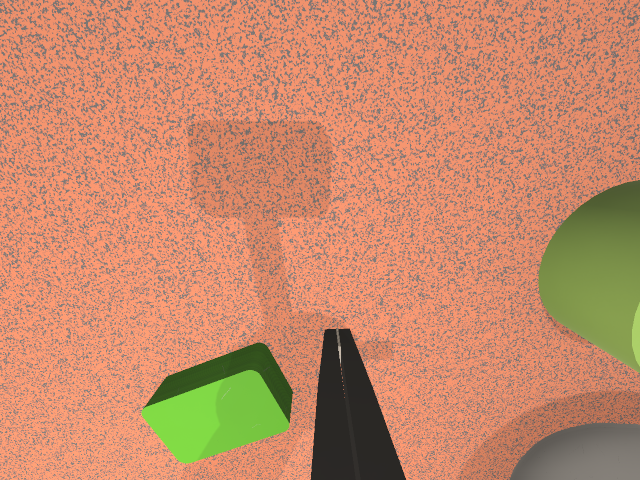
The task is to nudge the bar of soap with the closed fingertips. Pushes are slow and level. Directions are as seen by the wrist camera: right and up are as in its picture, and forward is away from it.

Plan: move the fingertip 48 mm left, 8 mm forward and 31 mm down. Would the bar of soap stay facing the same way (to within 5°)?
Yes.

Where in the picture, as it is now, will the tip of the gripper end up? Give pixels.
[261, 379]

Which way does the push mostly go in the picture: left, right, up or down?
left

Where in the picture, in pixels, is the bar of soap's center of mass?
[223, 402]
